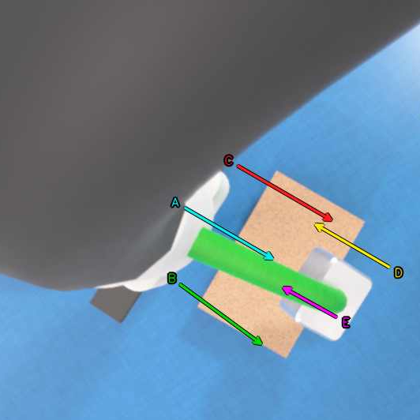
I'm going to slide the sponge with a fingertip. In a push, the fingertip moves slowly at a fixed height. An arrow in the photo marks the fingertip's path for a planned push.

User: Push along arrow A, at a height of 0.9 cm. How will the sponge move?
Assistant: It slides along with almost no turn.
